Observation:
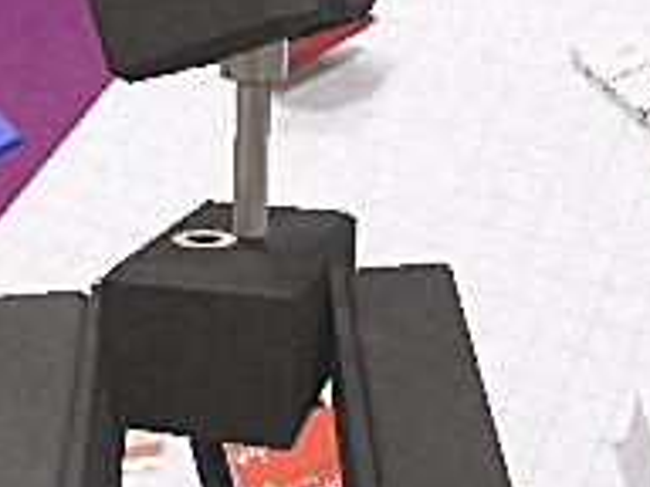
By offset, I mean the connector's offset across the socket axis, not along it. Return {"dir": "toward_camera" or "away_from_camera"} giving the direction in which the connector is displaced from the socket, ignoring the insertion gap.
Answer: {"dir": "toward_camera"}
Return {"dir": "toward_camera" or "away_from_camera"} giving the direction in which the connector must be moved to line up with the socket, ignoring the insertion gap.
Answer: {"dir": "away_from_camera"}
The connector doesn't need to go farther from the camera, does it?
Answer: Yes, it does.
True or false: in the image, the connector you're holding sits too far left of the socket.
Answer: False
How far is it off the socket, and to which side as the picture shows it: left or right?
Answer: 5.4 mm to the right
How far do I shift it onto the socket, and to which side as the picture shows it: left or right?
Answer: 5.4 mm to the left
